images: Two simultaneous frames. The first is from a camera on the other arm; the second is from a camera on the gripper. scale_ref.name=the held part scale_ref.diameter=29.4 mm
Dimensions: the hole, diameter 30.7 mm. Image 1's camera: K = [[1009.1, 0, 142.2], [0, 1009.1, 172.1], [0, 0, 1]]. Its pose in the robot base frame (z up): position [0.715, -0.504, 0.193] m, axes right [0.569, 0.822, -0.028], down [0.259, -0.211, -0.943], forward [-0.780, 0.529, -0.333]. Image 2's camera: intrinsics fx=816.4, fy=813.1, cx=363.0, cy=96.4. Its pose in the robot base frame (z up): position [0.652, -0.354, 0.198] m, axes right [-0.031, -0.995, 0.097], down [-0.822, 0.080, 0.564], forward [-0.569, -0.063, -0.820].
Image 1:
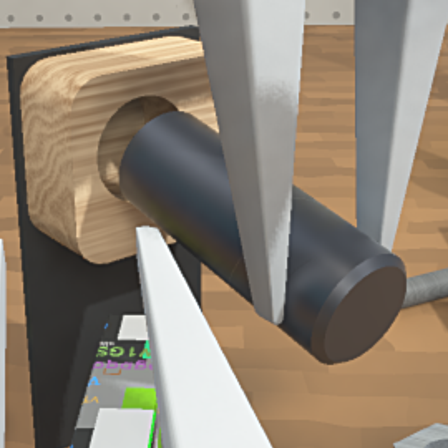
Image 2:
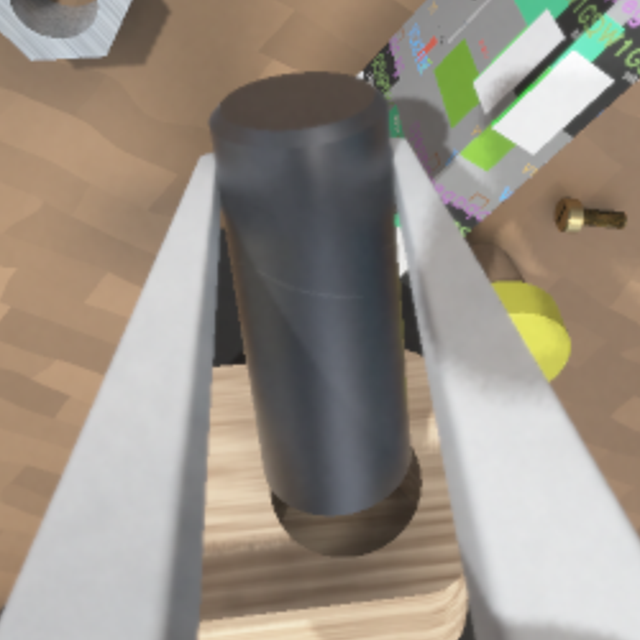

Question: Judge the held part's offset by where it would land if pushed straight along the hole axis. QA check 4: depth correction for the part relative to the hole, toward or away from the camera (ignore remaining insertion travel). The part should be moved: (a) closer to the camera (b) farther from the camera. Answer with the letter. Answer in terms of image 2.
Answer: a

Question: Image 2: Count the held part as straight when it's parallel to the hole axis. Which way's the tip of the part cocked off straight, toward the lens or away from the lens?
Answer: Toward

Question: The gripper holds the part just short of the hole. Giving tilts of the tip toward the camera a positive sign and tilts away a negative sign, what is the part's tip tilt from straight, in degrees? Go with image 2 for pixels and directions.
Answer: +13°

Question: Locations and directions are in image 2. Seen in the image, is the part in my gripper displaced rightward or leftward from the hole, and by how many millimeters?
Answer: Leftward, 1.2 mm

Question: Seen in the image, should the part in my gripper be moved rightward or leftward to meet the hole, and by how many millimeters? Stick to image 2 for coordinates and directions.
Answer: Rightward, 1.2 mm
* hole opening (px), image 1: (143, 149)
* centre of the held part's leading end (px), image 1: (158, 156)
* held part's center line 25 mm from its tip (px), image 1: (216, 200)
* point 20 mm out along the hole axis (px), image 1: (187, 168)
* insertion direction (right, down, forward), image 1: [-0.57, -0.26, 0.78]
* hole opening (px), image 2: (345, 479)
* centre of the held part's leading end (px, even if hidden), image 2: (338, 460)
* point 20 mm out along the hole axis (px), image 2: (341, 420)
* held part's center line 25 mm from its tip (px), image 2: (326, 359)
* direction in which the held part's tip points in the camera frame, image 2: [0.07, 0.93, 0.37]
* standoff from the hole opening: 5.4 mm
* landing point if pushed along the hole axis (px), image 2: (339, 475)
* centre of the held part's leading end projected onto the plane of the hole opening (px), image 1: (147, 151)
